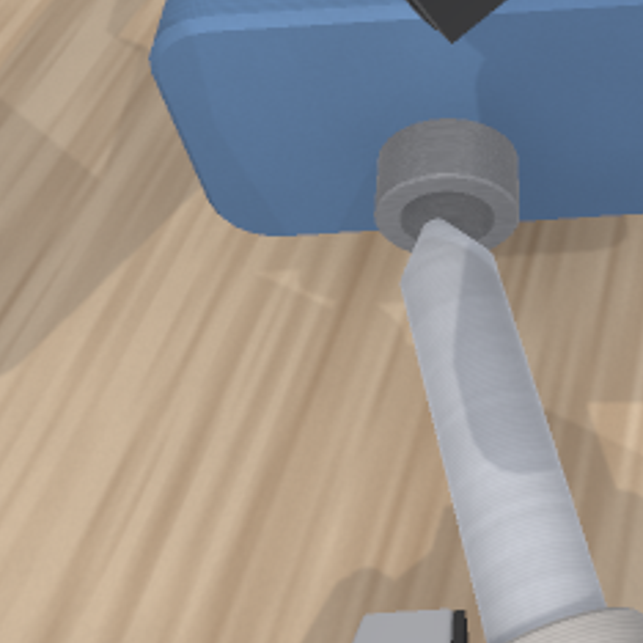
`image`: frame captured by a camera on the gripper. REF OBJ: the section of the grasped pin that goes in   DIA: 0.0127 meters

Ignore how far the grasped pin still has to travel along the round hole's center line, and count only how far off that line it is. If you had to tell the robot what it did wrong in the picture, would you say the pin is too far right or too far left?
I'd say it's too far left.
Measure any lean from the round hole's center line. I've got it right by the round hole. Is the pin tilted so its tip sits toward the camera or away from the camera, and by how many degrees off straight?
Tip away from the camera, 2°
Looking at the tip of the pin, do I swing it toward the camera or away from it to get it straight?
Toward
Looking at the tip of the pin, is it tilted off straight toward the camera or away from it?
Away
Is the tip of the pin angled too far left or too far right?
Too far left
